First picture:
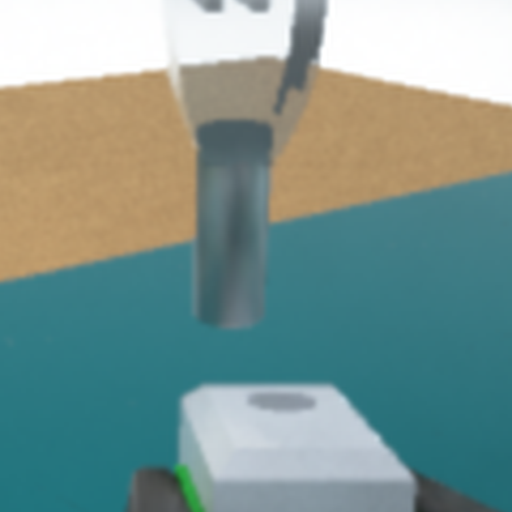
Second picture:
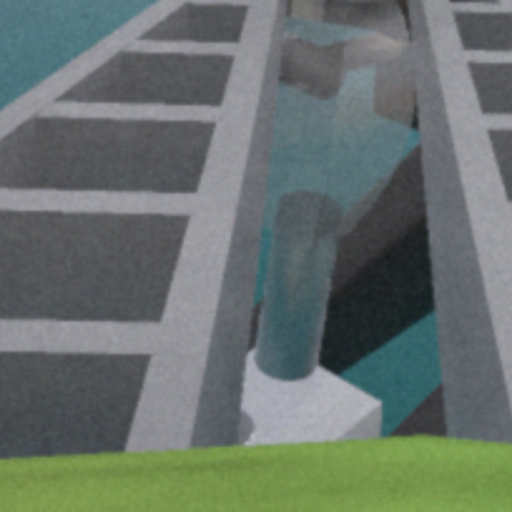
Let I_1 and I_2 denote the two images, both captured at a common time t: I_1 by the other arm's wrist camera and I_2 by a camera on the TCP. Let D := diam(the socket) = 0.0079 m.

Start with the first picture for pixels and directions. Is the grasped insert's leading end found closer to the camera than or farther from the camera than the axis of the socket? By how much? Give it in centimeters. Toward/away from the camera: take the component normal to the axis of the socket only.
closer, 0.48 cm

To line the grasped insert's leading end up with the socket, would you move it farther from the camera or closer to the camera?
farther

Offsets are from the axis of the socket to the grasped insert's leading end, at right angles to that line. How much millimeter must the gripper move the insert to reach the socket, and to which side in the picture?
6.0 mm to the right

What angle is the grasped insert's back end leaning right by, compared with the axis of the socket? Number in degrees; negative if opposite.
0

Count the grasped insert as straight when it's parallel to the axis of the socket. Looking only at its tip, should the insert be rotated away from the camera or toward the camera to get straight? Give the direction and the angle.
Toward the camera, 9°

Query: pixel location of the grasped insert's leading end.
(228, 315)

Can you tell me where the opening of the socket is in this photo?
(280, 399)

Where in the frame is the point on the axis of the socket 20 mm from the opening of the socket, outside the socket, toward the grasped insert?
(289, 222)

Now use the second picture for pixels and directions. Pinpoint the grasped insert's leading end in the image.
(284, 363)

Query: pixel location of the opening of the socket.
(221, 426)

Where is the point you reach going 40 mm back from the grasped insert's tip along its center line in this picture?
(337, 41)

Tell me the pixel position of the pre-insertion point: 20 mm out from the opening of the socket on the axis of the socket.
(222, 284)

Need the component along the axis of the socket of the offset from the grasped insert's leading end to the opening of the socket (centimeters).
1.05 cm

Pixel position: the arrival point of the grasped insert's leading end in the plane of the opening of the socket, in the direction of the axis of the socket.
(283, 437)

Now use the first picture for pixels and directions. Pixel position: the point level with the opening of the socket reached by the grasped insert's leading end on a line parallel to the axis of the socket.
(224, 409)

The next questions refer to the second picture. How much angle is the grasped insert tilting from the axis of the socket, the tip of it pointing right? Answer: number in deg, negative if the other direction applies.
-7

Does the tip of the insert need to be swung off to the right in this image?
Yes.
